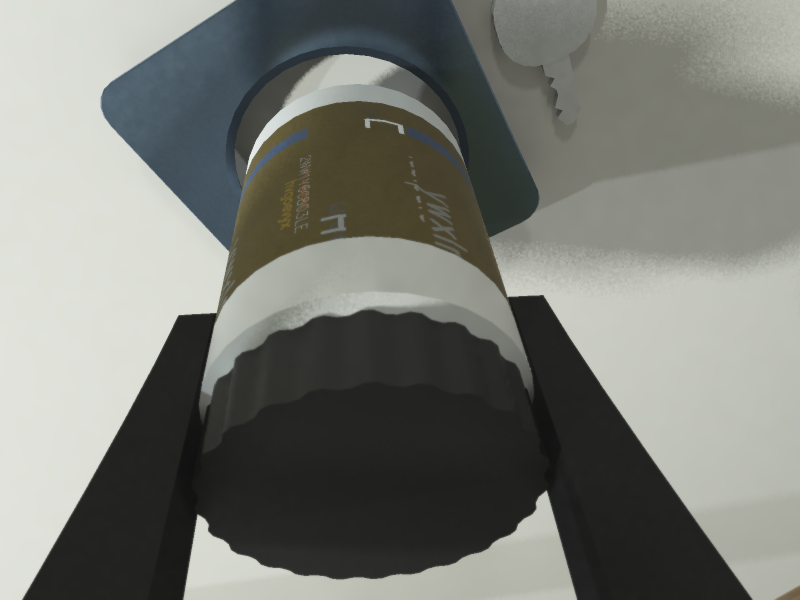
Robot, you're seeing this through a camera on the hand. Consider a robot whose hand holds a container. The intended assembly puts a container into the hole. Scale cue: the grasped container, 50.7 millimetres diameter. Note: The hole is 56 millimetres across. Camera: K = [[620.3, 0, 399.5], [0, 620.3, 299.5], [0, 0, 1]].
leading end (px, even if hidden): (357, 186)
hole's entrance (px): (349, 169)
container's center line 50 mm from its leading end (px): (365, 335)
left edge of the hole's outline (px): (235, 172)
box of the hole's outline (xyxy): [234, 56, 460, 258]
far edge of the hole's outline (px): (354, 258)
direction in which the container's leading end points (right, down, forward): [-0.08, -0.66, 0.75]
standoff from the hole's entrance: 10.2 mm
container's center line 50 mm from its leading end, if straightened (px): (365, 335)
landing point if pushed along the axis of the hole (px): (356, 164)
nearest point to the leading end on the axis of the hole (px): (350, 190)

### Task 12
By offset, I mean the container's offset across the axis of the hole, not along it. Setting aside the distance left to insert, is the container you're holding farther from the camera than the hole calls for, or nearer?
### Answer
Nearer
